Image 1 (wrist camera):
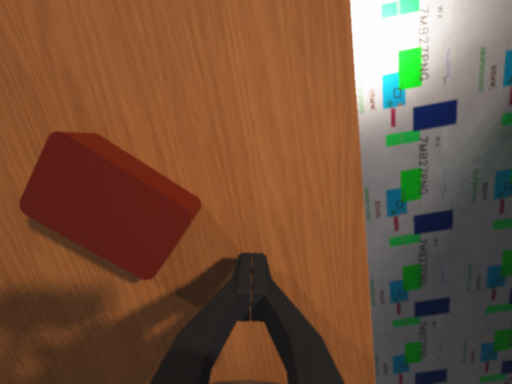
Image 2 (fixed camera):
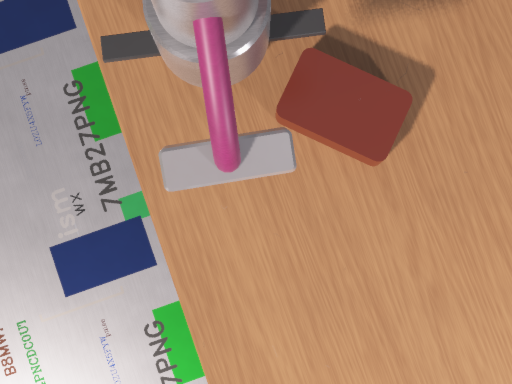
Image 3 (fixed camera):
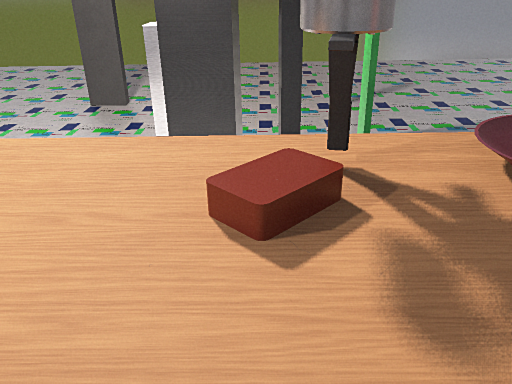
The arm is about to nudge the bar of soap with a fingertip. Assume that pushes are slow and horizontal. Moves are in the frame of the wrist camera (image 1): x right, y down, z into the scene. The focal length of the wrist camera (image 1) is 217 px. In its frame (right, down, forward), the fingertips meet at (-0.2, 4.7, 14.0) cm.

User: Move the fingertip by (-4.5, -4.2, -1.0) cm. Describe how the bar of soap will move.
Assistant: It slides, and turns counterclockwise by about 20° (seen from above).

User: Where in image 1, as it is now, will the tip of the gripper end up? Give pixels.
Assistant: (177, 199)
